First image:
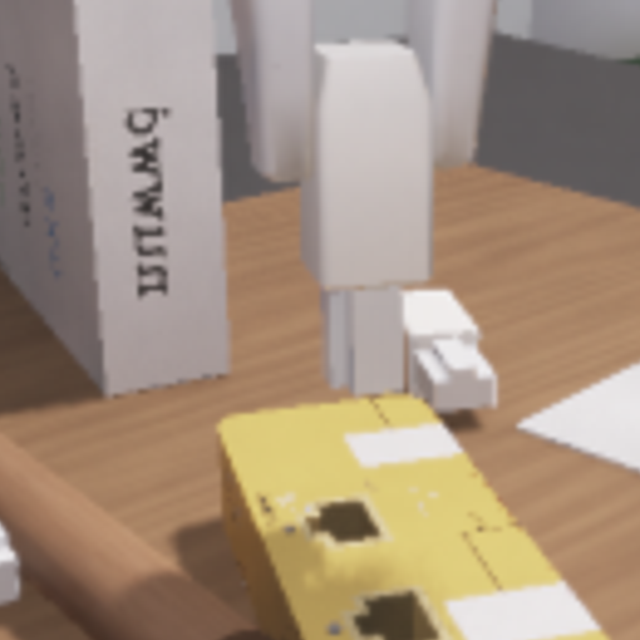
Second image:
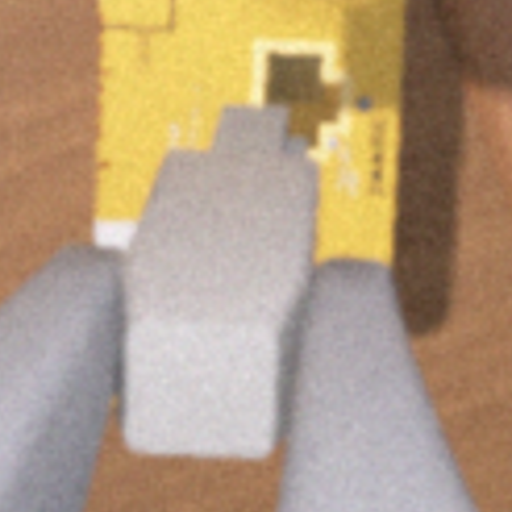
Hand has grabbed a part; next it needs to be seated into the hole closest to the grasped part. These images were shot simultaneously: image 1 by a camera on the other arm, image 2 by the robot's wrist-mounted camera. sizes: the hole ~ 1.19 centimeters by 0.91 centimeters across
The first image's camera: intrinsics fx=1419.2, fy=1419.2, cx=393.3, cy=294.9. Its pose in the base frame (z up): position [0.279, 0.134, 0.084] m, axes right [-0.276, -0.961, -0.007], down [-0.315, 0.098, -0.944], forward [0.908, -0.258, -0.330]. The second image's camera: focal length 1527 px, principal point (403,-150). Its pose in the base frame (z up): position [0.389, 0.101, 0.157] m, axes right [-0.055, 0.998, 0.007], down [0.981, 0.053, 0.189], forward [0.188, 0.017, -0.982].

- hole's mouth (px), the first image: (348,521)
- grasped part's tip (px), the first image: (367,378)
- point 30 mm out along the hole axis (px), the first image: (344,319)
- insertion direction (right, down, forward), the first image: [0.01, 0.94, 0.33]
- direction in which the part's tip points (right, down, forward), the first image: [0.01, 0.94, 0.33]
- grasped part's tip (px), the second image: (254,158)
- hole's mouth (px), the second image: (292,100)
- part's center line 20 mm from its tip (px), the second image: (234,245)
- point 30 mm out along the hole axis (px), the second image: (272,208)
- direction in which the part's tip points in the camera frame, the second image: [-0.01, -0.19, 0.98]
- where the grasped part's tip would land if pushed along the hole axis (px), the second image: (271,85)
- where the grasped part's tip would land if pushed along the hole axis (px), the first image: (369,524)

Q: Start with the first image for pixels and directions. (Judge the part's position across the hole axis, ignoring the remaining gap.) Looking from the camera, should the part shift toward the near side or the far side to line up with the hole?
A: Far side

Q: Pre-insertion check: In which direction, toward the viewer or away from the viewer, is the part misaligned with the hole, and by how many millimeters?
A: Toward the viewer, 1 mm

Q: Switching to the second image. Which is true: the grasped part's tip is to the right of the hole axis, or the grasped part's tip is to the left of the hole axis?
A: left

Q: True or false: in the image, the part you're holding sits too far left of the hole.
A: True
